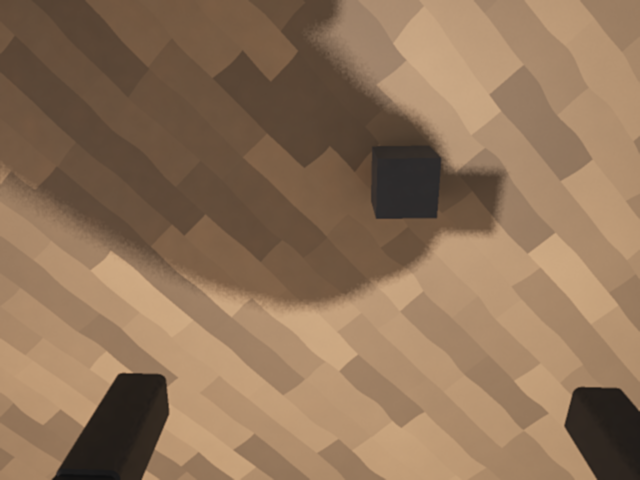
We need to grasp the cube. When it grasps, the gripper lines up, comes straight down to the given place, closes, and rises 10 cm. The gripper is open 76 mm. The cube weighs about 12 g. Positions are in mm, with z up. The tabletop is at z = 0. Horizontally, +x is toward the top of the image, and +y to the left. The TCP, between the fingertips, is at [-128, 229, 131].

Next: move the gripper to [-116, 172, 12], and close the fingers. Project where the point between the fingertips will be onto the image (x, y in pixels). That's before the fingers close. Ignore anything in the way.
[487, 179]

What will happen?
A finger hits the cube on the way in.

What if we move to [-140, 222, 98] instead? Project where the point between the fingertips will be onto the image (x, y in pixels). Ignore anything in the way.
[384, 355]

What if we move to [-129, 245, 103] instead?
[292, 326]

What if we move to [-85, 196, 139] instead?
[612, 197]

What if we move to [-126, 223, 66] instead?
[372, 256]

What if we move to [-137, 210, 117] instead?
[448, 393]

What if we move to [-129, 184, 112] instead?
[561, 350]

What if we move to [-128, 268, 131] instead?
[164, 399]
